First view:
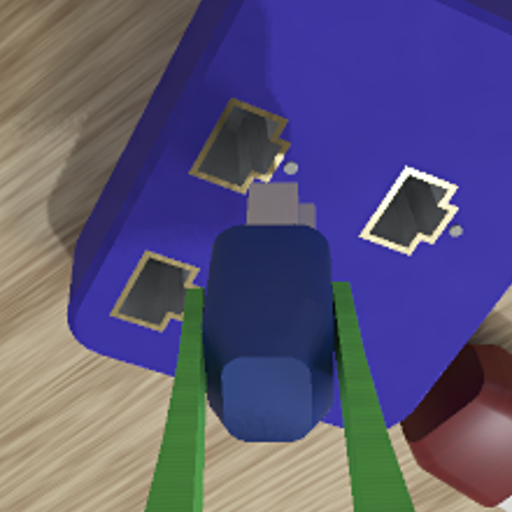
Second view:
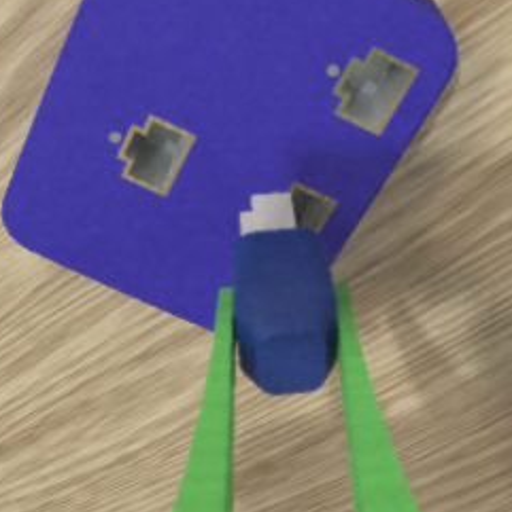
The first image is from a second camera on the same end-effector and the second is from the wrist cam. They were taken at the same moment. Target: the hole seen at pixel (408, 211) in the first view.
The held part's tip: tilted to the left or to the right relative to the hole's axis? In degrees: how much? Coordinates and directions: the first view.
Right, 6°
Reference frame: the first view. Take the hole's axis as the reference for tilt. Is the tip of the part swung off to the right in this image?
Yes.
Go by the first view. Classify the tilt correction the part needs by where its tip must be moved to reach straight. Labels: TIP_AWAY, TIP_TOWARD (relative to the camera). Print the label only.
TIP_TOWARD
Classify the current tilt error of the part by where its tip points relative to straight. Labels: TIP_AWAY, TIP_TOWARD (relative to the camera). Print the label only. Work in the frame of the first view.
TIP_AWAY
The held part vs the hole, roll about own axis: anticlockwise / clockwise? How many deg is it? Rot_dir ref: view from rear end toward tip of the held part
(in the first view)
Anticlockwise, 29°
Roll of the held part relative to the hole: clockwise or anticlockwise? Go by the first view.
Anticlockwise
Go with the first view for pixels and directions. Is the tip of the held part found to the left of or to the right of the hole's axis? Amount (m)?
Left, 0.019 m
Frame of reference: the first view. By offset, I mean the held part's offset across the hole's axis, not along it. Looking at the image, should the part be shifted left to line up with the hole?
No
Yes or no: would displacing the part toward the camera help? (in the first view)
No
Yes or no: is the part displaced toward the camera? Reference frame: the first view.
Yes
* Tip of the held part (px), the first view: (275, 217)
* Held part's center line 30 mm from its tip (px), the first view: (268, 364)
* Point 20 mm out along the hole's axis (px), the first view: (438, 300)
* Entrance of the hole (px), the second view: (158, 156)
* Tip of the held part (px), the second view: (272, 221)
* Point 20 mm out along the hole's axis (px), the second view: (137, 211)
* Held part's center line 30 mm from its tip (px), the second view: (287, 337)
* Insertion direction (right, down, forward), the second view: [0.04, -0.42, 0.91]
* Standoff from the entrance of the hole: 0.010 m
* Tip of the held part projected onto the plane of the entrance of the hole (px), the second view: (274, 194)
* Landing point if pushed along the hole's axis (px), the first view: (269, 177)
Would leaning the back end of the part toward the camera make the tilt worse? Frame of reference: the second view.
No
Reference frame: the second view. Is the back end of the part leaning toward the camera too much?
No
